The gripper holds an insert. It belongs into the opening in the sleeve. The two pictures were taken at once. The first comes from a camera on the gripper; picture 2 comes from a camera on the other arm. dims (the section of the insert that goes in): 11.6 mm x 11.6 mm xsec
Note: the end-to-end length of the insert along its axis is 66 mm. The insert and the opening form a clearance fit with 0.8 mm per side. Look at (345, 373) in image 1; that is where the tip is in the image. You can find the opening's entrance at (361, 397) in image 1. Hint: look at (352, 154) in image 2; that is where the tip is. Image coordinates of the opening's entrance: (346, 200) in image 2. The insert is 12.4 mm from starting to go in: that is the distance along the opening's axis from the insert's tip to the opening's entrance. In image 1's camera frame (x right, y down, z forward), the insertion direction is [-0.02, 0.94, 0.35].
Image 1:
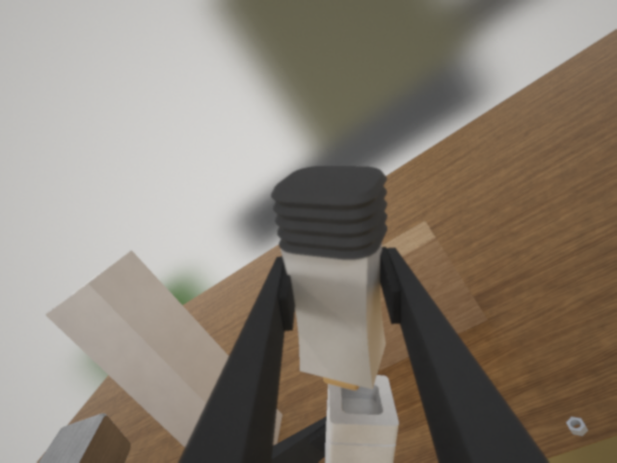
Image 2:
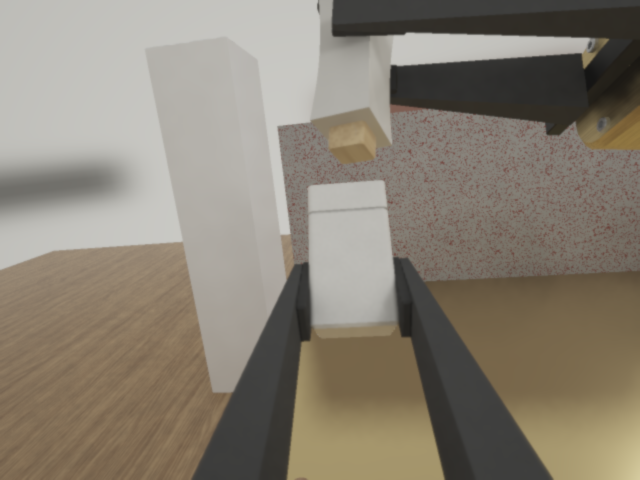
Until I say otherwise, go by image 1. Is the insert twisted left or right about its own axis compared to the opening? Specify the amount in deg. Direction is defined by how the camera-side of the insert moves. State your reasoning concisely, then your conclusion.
Across its tip, its midline runs from (329, 369) to (362, 377)
Matched to the opening, that would run from (328, 374) to (362, 372)
So it's rolled about 21° left
=> Left, 21°

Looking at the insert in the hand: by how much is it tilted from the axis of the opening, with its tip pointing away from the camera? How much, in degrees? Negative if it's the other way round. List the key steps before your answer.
If it were straight, the insert would be seen about 48° from end-on
It's seen about 42° from end-on
Its rear end leans 48 - 42 = 6° toward the camera, so its tip points away from the camera
=> 6

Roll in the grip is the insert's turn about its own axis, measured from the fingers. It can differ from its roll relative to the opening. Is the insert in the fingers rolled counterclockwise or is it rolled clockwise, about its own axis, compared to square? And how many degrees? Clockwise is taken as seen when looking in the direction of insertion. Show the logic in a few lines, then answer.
Across its tip, its midline runs from (329, 369) to (362, 377)
Square in the fingers, that would run from (328, 374) to (362, 372)
So it's rolled about 21° clockwise
=> Clockwise, 21°

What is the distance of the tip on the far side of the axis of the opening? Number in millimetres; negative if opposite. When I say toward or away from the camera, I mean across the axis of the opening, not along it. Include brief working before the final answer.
Image 1: tip at (345, 373), opening at (361, 397)
Image 2: tip at (352, 154), opening at (346, 200)
Let g be the gap along the axis, d the offset away from image 1's camera, and s the offset to the right in image 1
s ≈ -5.7 mm
In image 1 it looks 6.4 mm out along the axis: 0.71 g + 0.7 d + 0.02 s = 6.4
In image 2 it looks 2.5 mm across the axis (right is positive): -0.99 d + 0.14 s = 2.5
Solving: g = 12.5 mm, d = -3.3 mm
=> -3.3

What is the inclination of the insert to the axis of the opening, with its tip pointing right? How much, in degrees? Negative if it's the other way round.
6

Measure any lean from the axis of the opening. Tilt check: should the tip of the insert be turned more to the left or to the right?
left

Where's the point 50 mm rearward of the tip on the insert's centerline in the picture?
(333, 236)

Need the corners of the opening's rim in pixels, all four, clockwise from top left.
(340, 382), (377, 383), (383, 414), (342, 412)

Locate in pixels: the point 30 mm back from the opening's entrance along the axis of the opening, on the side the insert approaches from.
(367, 323)

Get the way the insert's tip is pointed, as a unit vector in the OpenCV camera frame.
[0.11, 0.89, 0.44]

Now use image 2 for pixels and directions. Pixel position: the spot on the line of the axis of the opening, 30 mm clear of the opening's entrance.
(341, 121)

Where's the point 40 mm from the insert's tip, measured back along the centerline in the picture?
(357, 43)

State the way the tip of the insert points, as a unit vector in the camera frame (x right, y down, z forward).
[-0.06, 0.97, -0.24]

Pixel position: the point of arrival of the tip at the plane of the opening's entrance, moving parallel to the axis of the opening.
(354, 190)

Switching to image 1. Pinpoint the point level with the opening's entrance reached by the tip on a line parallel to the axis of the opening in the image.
(343, 402)
